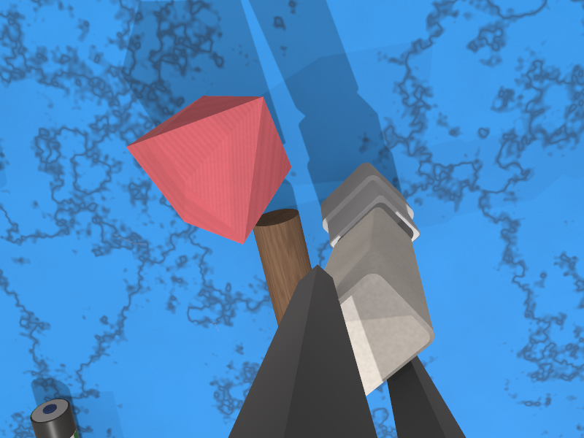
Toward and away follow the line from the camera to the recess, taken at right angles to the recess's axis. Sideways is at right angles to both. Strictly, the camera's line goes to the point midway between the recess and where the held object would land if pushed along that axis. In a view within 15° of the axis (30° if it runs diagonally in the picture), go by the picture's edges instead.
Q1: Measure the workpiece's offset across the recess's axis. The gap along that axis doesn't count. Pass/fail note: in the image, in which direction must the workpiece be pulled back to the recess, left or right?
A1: Right

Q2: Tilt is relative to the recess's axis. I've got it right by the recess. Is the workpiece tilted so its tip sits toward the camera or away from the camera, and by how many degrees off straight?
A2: Tip away from the camera, 10°

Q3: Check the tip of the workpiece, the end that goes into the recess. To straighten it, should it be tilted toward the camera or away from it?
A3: Toward the camera

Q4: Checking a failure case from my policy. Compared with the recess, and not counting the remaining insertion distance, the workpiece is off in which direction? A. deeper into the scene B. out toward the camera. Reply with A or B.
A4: B

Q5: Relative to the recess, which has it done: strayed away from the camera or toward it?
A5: toward

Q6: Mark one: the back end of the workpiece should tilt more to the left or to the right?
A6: right

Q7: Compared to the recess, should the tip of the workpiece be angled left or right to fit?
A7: Left.
